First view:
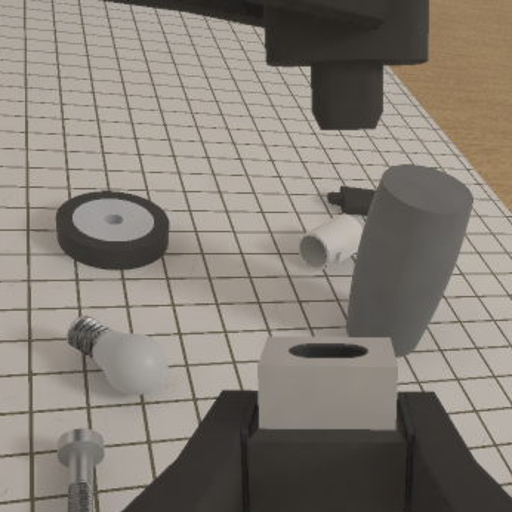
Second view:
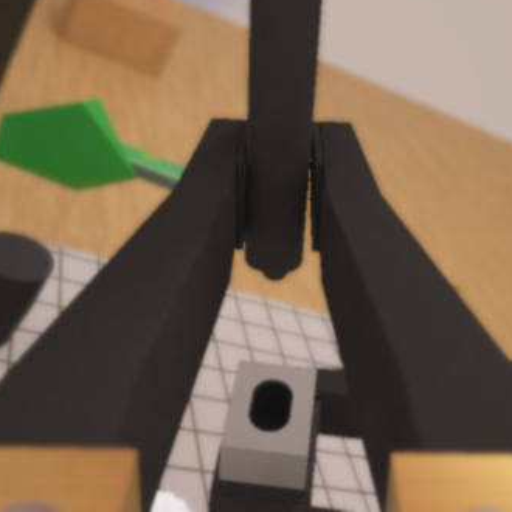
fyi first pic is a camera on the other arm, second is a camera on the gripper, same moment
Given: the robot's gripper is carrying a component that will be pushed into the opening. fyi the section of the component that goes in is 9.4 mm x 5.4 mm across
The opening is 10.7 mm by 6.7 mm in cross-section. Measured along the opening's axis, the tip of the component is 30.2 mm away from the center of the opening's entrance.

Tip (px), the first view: (348, 129)
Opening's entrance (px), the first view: (328, 350)
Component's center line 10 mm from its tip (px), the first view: (346, 47)
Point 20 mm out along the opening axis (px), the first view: (329, 209)
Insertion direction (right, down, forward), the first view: [-0.01, 0.95, 0.32]
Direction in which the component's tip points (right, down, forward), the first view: [0.02, 0.95, 0.32]
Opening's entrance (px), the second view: (271, 404)
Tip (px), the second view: (275, 265)
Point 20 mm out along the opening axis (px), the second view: (275, 323)
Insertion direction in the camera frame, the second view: [-0.06, 0.87, 0.50]
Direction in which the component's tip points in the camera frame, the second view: [-0.06, 0.85, 0.52]
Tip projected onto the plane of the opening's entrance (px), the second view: (268, 393)
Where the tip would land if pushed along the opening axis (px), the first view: (344, 349)

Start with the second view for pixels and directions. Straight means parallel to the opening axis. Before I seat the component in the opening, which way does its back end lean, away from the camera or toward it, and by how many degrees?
Toward the camera, by 2 degrees.

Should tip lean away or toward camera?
toward

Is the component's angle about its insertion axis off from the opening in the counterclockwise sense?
Yes.

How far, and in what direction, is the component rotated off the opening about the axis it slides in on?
3 degrees counterclockwise

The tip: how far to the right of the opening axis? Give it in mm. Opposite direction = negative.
-0.5

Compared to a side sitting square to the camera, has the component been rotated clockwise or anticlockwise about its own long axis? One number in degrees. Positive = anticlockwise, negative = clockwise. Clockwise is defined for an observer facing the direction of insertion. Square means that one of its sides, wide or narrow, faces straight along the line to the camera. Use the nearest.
-3

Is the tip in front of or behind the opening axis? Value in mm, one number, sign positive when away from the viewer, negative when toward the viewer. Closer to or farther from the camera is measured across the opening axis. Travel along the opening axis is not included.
2.4

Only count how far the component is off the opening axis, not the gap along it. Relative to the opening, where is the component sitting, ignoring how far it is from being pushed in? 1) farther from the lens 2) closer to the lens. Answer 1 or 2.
1

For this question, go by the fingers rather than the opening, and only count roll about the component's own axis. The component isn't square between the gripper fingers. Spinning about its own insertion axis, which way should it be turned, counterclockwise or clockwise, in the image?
counterclockwise

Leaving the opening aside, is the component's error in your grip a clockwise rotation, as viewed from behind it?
Yes

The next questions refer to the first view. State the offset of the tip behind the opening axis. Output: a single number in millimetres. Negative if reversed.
0.8

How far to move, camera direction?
0.8 mm toward the camera.
